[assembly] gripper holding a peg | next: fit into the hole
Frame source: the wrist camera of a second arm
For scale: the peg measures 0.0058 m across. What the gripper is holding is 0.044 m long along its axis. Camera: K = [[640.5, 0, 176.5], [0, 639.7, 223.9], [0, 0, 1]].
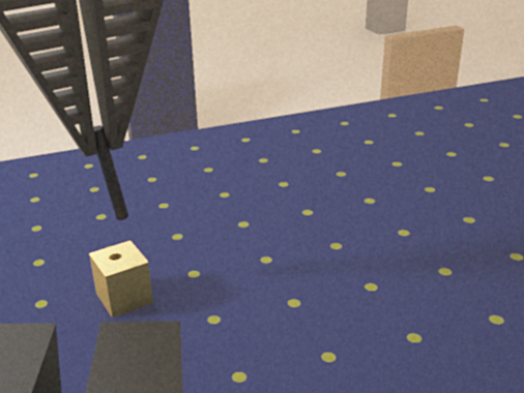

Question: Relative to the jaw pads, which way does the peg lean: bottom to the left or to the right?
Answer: right
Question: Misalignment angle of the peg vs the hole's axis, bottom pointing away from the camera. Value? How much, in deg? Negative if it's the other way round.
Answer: 2
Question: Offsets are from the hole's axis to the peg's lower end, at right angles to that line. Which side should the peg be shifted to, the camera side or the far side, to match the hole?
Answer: The camera side, 10.1 mm.
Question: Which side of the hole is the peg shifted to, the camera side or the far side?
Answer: The far side, 10.1 mm.
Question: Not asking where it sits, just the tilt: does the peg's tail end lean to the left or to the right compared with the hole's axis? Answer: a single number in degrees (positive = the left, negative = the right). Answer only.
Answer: 7
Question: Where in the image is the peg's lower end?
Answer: (122, 217)
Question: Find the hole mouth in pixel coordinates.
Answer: (115, 256)
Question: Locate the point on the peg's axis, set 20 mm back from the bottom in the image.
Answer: (111, 179)
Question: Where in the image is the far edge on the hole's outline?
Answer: (114, 253)
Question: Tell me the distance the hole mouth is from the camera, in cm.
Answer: 28.6 cm
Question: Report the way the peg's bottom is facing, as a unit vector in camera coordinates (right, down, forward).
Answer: [0.20, 0.82, 0.54]
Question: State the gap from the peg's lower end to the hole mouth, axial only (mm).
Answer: 13.6 mm
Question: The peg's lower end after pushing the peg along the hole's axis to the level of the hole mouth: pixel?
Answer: (126, 243)
